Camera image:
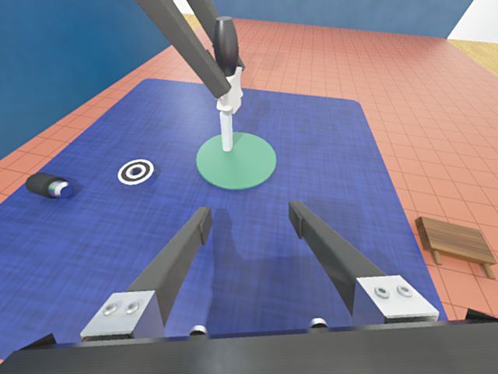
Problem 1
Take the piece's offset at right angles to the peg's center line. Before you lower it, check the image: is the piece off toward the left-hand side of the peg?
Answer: No
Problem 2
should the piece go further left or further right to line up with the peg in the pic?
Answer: further left
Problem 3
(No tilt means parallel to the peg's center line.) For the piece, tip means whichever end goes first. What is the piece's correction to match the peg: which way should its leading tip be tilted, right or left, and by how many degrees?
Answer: Left, 2 degrees
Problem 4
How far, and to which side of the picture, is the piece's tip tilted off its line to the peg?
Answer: 2° to the right
